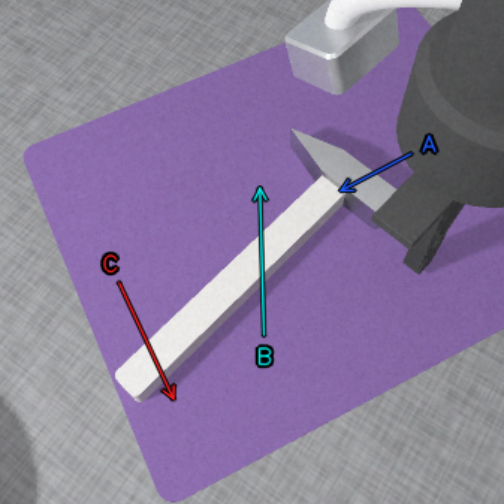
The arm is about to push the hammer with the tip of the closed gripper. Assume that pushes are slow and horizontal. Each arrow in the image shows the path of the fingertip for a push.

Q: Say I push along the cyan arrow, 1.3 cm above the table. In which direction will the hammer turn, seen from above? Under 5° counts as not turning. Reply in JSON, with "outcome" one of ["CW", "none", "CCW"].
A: {"outcome": "CW"}
